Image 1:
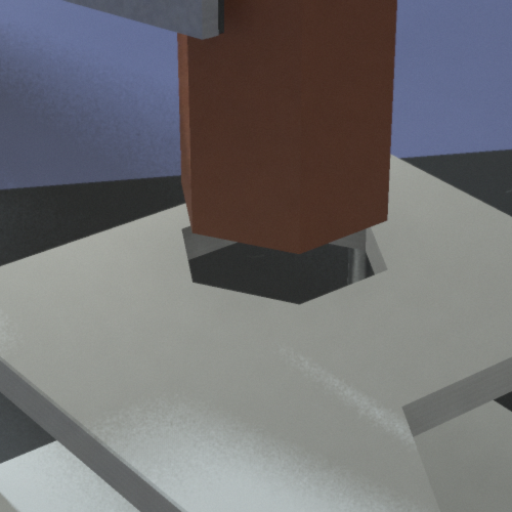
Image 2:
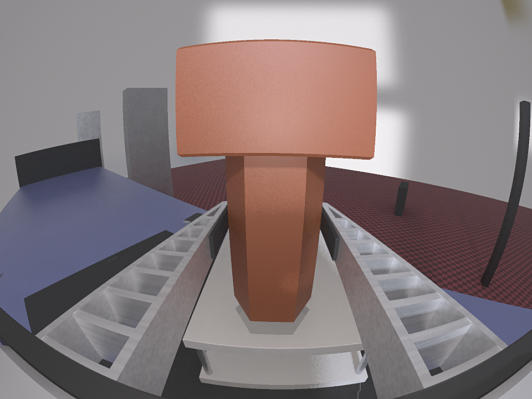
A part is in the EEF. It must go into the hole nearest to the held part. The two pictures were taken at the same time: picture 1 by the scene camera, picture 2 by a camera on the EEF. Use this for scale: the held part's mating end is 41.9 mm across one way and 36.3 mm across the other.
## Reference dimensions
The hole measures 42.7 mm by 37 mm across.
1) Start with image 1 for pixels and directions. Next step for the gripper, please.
It's lined up and straight, so push it straight in.
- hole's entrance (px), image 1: (282, 248)
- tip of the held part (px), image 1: (282, 201)
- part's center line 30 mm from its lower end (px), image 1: (283, 51)
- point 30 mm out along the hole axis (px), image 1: (284, 104)
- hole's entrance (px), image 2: (272, 309)
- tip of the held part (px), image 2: (272, 297)
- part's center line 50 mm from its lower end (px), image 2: (274, 212)
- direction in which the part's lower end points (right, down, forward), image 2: [0.00, 0.95, 0.31]
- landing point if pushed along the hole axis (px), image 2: (272, 309)
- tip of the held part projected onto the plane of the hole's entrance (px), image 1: (281, 248)
